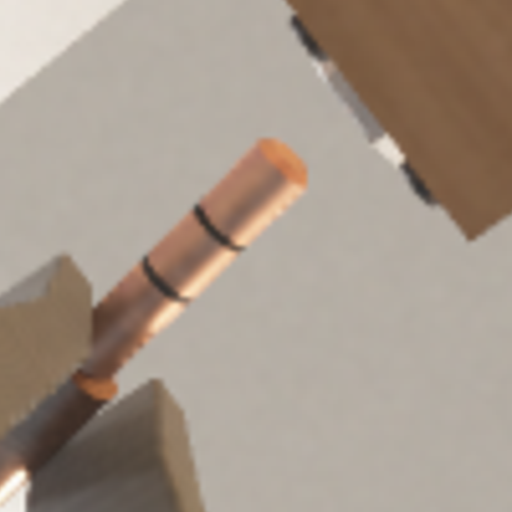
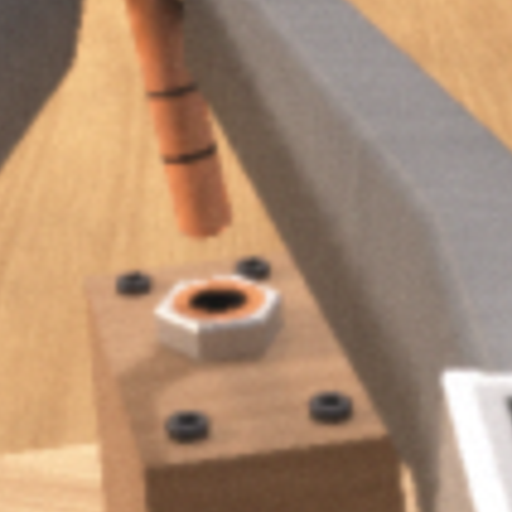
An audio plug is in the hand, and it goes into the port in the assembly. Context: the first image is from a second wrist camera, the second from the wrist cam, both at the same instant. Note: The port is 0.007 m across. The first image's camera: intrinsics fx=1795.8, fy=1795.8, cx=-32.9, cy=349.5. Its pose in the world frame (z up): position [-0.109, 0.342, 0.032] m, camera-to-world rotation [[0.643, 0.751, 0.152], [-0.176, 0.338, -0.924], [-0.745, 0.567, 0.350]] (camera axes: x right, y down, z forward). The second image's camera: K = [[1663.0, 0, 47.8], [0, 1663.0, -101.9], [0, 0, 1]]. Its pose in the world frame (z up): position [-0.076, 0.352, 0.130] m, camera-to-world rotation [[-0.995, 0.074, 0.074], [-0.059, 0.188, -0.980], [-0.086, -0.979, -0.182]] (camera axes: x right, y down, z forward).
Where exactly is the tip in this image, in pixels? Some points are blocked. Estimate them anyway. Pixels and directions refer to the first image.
(290, 156)

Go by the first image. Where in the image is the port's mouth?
(352, 106)

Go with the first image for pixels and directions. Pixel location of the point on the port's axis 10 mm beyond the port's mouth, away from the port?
(264, 172)

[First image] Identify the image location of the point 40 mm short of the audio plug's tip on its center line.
(18, 426)

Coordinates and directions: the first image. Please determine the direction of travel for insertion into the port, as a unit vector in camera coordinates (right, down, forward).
[0.75, -0.57, -0.35]

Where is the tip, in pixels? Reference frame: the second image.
(208, 231)

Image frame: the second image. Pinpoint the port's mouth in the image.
(218, 300)

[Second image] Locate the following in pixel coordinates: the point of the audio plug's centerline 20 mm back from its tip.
(167, 60)

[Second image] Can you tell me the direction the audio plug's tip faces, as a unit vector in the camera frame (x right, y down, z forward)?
[0.23, 0.97, 0.10]

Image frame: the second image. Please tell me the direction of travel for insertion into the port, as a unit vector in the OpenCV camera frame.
[0.09, 0.98, 0.18]

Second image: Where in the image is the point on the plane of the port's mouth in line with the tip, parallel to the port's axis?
(212, 293)

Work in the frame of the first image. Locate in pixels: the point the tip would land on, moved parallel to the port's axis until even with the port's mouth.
(355, 107)

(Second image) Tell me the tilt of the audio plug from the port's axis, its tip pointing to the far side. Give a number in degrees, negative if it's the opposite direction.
-4

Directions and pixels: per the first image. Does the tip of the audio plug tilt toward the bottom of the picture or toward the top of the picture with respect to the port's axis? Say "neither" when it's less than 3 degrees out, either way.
Up
